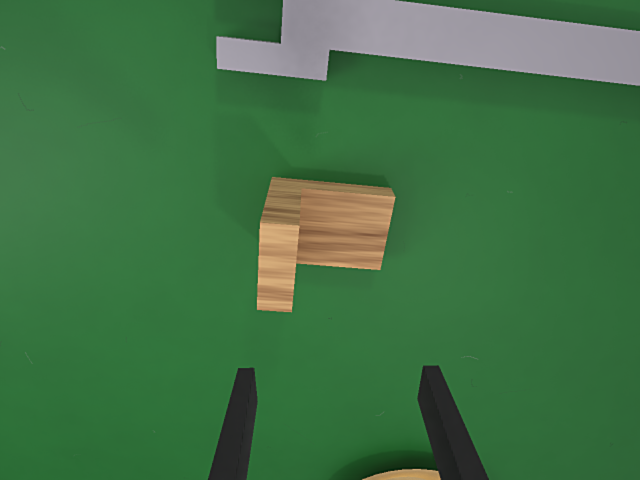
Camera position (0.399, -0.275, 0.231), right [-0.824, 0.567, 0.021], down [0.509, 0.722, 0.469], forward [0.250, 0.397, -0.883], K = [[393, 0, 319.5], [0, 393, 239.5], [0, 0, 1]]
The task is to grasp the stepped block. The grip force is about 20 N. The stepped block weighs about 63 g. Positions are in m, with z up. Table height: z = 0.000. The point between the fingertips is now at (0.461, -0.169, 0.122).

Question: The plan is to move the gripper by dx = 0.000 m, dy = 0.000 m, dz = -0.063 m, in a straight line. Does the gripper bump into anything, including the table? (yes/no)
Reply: yes

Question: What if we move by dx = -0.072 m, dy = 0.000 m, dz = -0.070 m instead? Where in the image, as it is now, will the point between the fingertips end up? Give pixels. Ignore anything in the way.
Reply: (449, 214)

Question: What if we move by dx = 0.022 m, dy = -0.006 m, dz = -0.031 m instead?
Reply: (287, 342)

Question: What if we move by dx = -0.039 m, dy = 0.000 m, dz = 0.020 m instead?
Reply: (444, 383)

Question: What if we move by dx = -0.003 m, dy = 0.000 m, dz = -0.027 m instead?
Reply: (339, 334)
